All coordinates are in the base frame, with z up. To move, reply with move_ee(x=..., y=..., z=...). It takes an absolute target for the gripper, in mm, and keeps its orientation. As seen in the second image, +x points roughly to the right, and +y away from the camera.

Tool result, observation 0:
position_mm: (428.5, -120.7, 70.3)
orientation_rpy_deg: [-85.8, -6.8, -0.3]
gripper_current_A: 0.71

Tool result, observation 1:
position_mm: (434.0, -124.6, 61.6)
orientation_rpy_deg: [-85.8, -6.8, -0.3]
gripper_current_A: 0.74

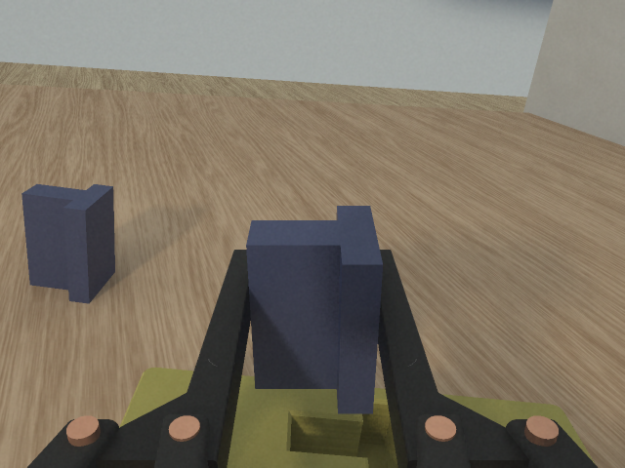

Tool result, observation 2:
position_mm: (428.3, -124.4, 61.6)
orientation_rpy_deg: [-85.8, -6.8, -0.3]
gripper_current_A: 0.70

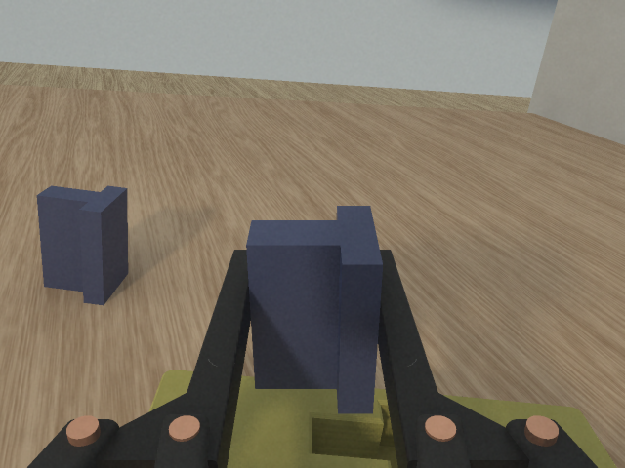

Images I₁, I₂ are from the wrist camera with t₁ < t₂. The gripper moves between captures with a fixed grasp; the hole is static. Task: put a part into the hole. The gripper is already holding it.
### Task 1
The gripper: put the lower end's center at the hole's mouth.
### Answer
move_ee(x=445.1, y=-126.0, z=43.9)
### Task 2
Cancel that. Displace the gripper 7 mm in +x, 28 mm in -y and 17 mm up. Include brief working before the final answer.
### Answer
Now at (428.3, -124.4, 61.6)
Move by (7.0, -28.0, 17.0)
x: 428.3 + 7.0 = 435.3
y: -124.4 - 28.0 = -152.4
z: 61.6 + 17.0 = 78.6
Final answer: move_ee(x=435.3, y=-152.4, z=78.6)
